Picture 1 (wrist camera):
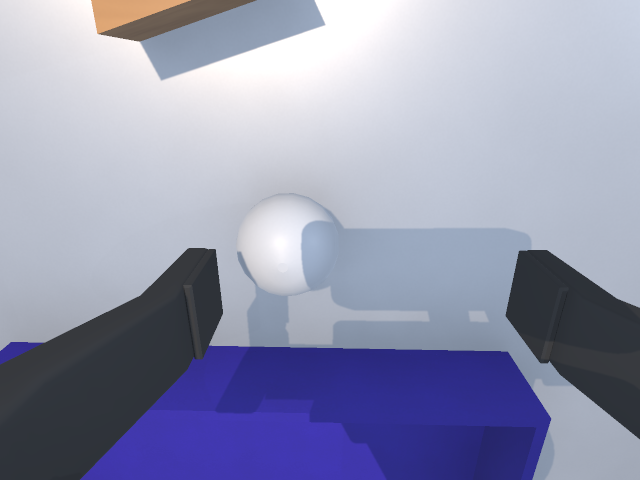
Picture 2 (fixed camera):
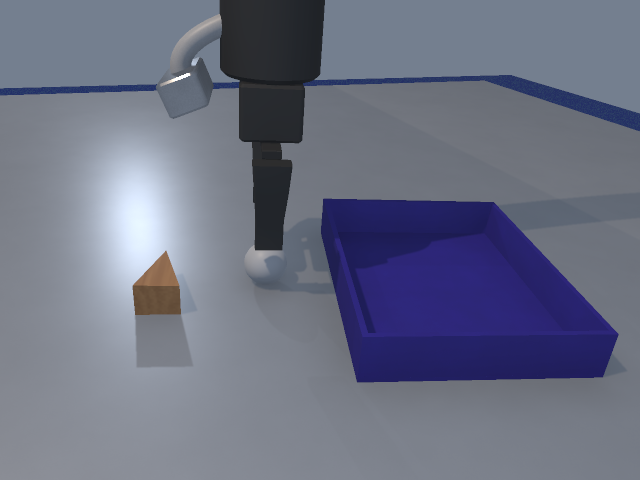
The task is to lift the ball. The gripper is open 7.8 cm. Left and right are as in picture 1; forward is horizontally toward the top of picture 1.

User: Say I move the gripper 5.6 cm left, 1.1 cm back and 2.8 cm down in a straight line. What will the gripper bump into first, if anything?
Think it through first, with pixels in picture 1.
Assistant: Path of the gripper's tip: [364, 282] to [196, 271]
Height above the table: 4.0 cm to 1.2 cm
After 5.3 cm, a finger hits the ball at [337, 251].
Answer: The ball
